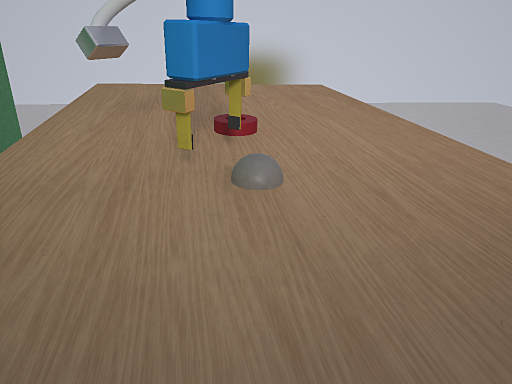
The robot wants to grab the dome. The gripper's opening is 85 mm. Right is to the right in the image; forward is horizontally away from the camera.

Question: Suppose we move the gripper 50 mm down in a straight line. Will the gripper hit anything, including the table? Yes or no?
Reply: Yes
